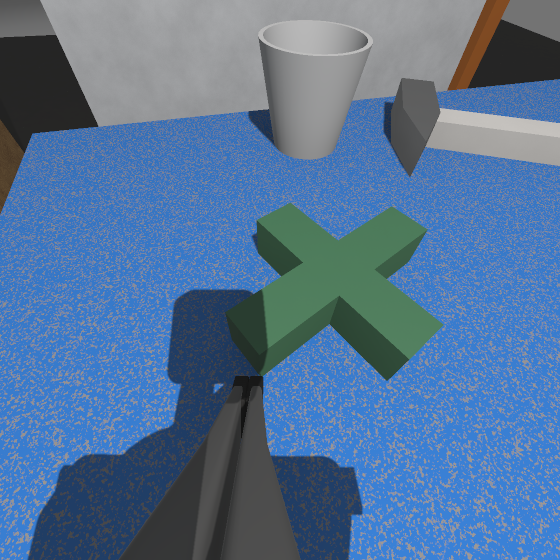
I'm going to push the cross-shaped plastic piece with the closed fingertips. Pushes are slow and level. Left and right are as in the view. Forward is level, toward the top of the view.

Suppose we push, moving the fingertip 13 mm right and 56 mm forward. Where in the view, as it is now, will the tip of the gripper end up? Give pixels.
(279, 289)

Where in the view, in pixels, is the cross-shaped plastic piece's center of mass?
(333, 282)

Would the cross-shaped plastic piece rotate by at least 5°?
Yes
